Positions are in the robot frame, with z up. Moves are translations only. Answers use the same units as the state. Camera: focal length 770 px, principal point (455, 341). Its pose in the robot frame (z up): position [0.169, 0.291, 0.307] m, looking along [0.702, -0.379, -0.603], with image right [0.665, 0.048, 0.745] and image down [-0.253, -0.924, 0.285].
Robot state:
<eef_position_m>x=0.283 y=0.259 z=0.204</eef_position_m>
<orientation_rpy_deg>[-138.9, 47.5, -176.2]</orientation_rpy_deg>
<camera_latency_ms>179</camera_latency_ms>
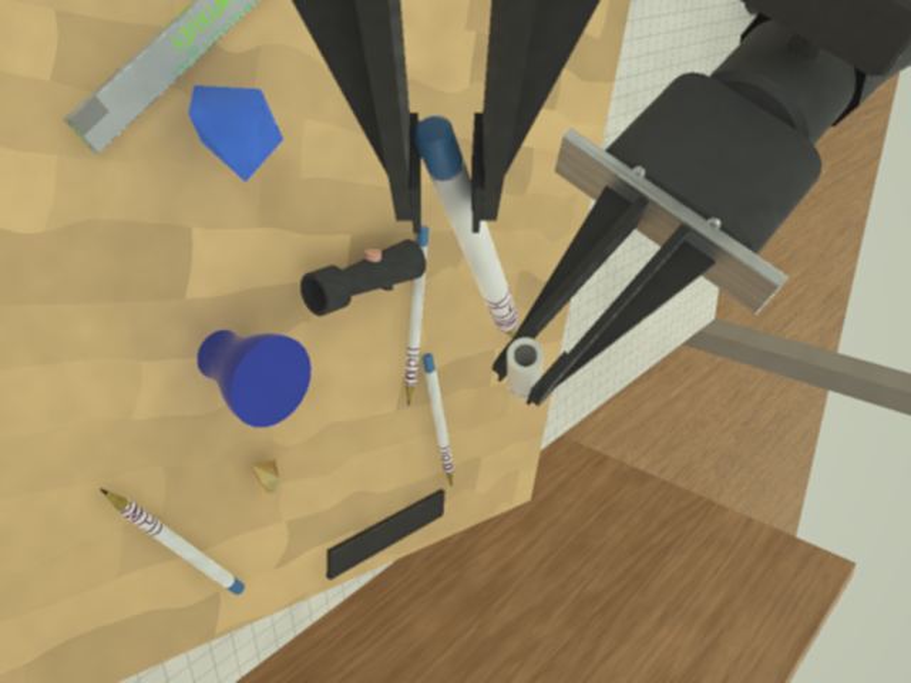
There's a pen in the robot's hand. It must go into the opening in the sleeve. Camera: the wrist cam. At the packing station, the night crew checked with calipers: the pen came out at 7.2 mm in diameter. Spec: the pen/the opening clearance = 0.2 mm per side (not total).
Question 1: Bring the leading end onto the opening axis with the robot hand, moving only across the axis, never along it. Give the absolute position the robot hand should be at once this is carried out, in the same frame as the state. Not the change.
x=0.284 y=0.257 z=0.209
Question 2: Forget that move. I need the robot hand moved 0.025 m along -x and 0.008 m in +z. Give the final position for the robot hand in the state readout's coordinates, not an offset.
x=0.258 y=0.259 z=0.212
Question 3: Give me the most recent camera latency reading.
179 ms
